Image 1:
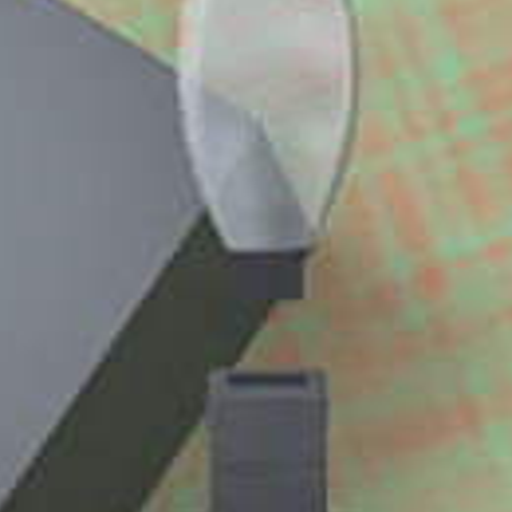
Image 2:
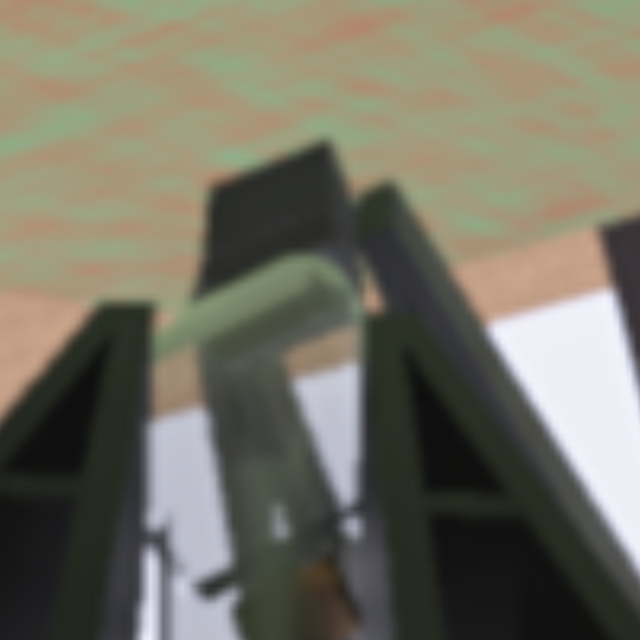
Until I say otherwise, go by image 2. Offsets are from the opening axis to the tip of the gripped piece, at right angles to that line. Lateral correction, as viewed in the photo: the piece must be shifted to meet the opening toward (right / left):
Right

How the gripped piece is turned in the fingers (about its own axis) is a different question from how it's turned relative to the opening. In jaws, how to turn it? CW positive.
+29°

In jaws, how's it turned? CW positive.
-29°

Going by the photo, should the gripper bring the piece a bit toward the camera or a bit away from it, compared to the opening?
A bit away from the camera, 3.9 mm.
